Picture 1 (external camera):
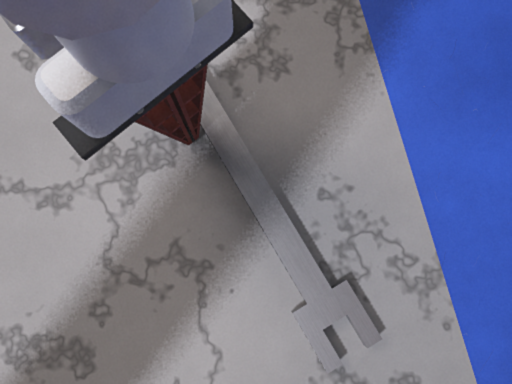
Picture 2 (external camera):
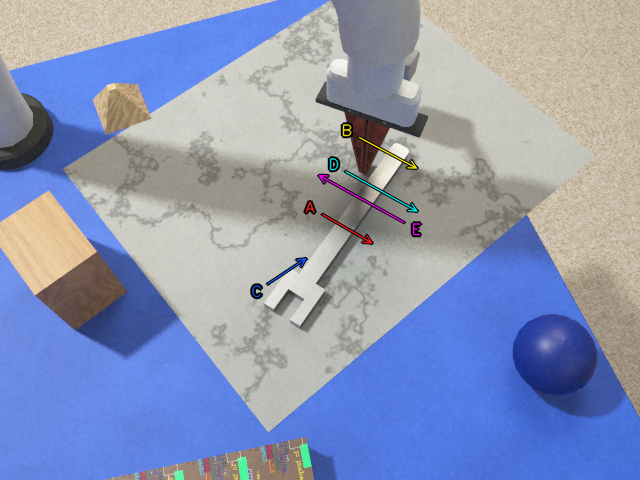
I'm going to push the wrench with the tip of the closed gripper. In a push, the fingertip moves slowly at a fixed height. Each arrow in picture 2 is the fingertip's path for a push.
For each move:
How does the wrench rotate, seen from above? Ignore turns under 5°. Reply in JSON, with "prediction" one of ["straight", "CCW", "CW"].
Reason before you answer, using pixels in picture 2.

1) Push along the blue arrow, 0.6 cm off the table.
Center of mass: (340, 235)
Path: (267, 283) to (305, 258)
Looking along the push, its line passes 0.1 cm right of the center of mass.
That leaves almost no lever to turn it.
Answer: {"prediction": "straight"}
